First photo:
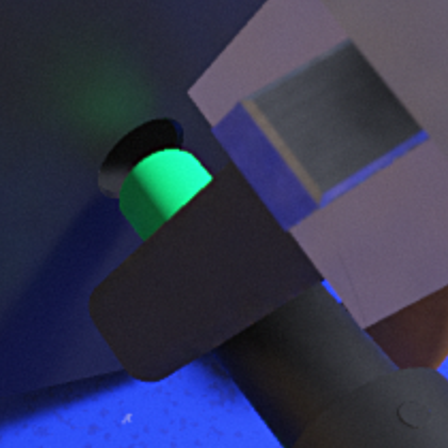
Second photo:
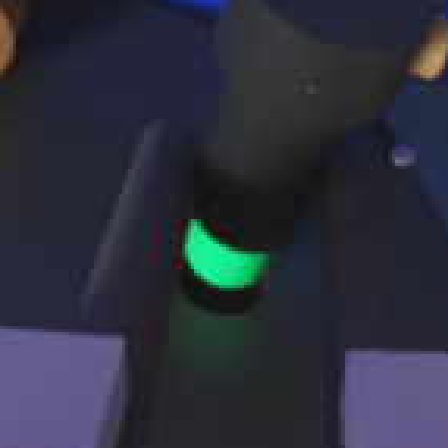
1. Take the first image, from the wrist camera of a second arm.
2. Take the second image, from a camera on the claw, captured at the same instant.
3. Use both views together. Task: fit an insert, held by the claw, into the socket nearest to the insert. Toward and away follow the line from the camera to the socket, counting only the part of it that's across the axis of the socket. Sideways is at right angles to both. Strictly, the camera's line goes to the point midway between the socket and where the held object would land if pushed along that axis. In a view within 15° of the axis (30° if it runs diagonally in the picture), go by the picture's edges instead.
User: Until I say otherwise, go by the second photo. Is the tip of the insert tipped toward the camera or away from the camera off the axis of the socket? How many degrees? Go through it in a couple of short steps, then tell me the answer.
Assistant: If it were straight, the insert would be seen about 37° from end-on
It's seen about 32° from end-on
Its back end leans 37 - 32 = 5° toward the camera, so its tip points away from the camera
Answer: Away, 5°
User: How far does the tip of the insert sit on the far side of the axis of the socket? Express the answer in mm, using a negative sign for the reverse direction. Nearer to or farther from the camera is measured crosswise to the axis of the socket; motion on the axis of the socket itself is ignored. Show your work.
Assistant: The second photo: tip at (227, 251), socket at (223, 275)
The first photo: tip at (157, 184), socket at (141, 159)
Let g be the gap along the axis, d the offset away from the second photo's camera, and s the offset to the right in the second photo
s ≈ -0.1 mm
In the second photo it looks 4.7 mm out along the axis: 0.58 g + 0.82 d = 4.7
In the first photo it looks 5.3 mm out along the axis: 0.85 g + 0.44 d - 0.3 s = 5.3
Solving: g = 5.1 mm, d = 2.1 mm
Answer: 2.1
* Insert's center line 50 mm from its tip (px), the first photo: (319, 383)
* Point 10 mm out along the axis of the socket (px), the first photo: (173, 193)
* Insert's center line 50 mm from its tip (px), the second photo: (290, 96)
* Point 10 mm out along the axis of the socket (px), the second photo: (228, 245)
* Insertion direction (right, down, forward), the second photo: [-0.18, 0.71, 0.68]
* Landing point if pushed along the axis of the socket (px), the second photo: (224, 266)
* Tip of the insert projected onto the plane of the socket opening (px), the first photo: (140, 166)
